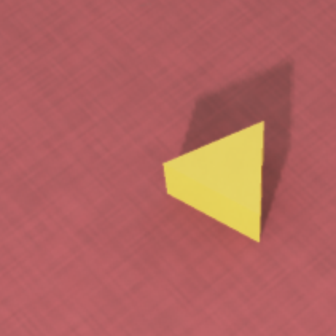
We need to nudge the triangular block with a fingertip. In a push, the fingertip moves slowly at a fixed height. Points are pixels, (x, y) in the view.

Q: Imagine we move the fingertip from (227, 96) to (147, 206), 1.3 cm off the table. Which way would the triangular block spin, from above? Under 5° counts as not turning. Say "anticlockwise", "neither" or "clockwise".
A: anticlockwise
